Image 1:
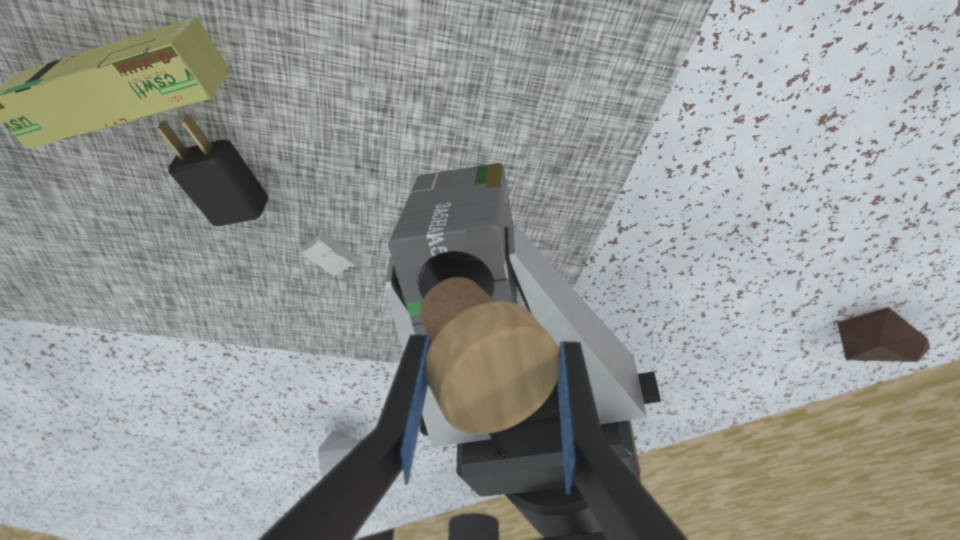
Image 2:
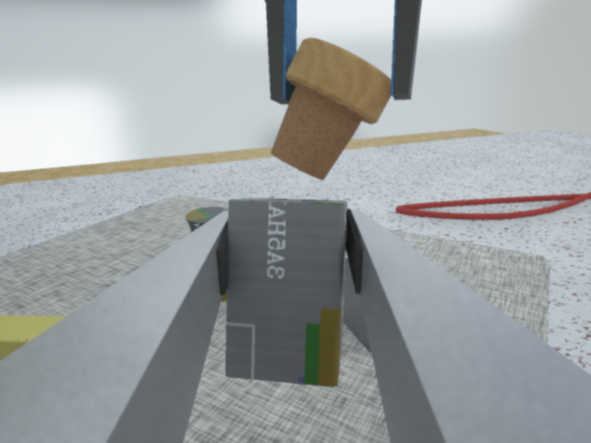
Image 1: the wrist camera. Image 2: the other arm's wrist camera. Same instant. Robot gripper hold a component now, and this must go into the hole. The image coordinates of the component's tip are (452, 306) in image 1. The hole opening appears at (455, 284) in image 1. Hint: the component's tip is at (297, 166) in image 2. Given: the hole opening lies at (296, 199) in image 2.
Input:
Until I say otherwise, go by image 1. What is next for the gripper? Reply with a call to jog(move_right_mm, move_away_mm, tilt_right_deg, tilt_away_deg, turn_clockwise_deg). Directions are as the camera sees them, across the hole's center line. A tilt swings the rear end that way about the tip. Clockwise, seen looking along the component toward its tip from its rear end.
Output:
jog(0.0, -0.4, -26, 5, 0)
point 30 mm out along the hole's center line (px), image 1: (444, 349)
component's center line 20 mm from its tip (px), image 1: (479, 348)
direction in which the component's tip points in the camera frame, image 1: [-0.39, -0.47, 0.79]
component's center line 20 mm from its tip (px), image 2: (326, 108)
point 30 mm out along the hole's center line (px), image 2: (299, 104)
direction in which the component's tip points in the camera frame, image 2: [-0.45, 0.87, 0.20]
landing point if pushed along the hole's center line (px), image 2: (296, 199)
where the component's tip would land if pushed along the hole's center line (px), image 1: (455, 286)
